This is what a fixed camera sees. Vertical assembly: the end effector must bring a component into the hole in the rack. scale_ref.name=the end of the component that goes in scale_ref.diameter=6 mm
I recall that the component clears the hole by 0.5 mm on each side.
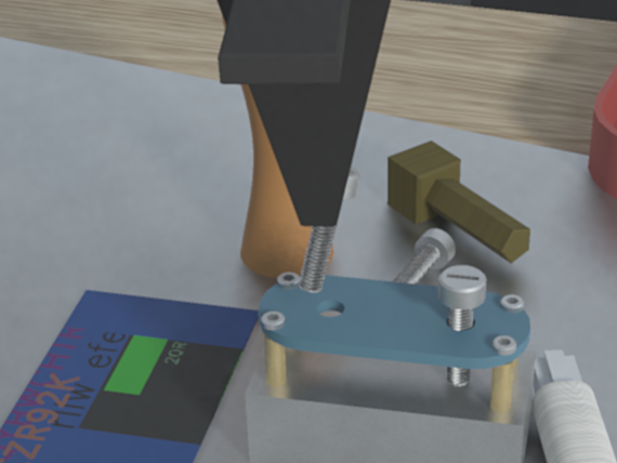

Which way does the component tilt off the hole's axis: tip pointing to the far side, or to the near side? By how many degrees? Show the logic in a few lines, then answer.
Tip at (309, 288)
10 mm back along its center line: (318, 250)
If it were straight, that would be at (308, 254)
The difference has a component of 5.0 px to the far side
At about 2.28 px/mm, that's 5.0 / 2.28 = 2.2 mm
Its tail end leans asin(2.2 / 10) = 13° that way, so its tip points to the near side
Final answer: 13° to the near side

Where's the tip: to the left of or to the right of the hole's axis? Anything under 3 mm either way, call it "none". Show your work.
Tip at (309, 288), hole at (330, 308)
Gap along the axis ≈ 6.1 mm
Pushed straight in, it lands at (310, 308)
Its miss has a component of 20.0 px left
Scale that way ≈ 4.02 px/mm
Offset = 20.0 / 4.02 = 5.0 mm
Final answer: left

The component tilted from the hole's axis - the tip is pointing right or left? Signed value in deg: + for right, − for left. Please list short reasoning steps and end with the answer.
Tip at (309, 288)
10 mm back along its center line: (318, 250)
If it were straight, that would be at (308, 254)
The difference has a component of 9.9 px right
At about 4.12 px/mm, that's 9.9 / 4.12 = 2.4 mm
Its tail end leans asin(2.4 / 10) = 14° that way, so its tip points left
Final answer: -14

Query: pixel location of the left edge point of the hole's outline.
(316, 308)

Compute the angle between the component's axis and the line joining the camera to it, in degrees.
69

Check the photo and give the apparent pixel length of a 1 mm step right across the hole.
4.0

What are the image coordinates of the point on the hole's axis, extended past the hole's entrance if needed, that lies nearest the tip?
(330, 288)
